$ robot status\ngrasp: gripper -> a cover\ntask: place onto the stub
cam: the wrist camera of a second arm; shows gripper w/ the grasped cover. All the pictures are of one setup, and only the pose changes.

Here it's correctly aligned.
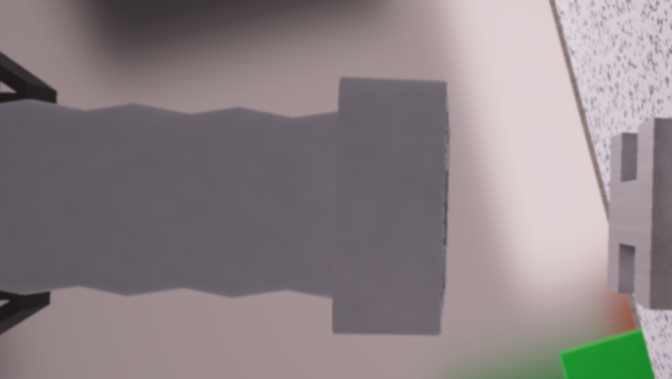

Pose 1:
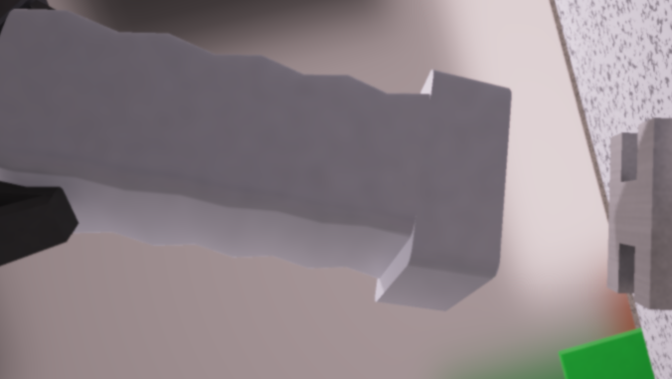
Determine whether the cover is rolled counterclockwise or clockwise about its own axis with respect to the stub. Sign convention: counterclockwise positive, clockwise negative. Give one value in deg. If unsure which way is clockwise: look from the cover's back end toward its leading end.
20
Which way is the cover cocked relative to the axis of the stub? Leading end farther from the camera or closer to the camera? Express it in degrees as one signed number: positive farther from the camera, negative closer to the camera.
13
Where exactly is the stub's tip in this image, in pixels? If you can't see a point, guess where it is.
(627, 212)
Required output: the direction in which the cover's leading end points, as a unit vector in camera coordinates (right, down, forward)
[0.94, 0.18, 0.28]

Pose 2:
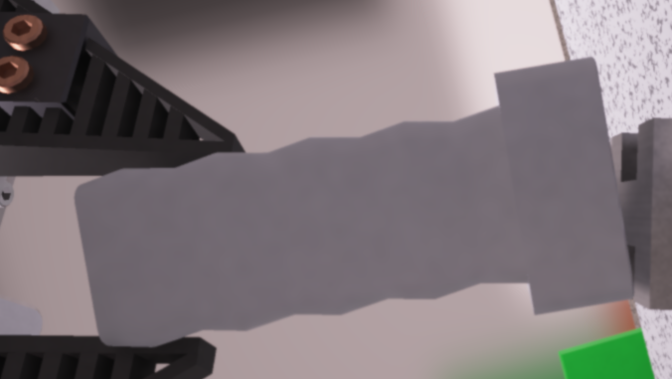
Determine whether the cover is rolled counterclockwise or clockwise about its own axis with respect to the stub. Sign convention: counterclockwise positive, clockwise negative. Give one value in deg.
-1
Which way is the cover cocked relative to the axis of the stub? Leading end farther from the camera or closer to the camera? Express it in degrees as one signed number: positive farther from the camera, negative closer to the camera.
-4
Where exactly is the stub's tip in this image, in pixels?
(627, 212)
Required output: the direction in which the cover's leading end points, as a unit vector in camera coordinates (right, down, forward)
[0.99, -0.17, -0.01]

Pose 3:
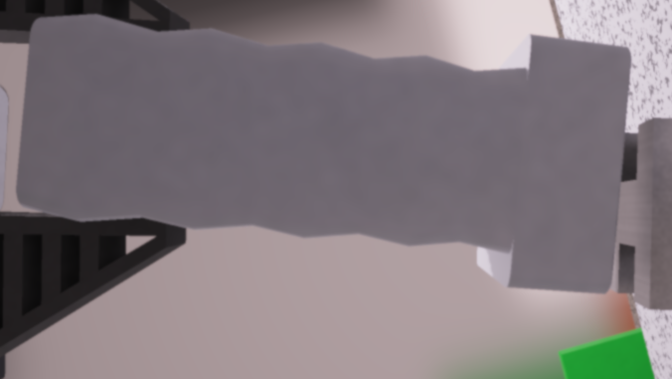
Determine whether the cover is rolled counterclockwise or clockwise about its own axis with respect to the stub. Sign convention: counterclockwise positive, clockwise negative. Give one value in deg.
-1
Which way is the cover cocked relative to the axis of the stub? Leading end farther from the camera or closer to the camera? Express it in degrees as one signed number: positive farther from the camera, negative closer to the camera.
6
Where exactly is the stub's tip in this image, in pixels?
(627, 212)
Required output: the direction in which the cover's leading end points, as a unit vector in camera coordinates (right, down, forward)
[0.98, 0.09, 0.16]
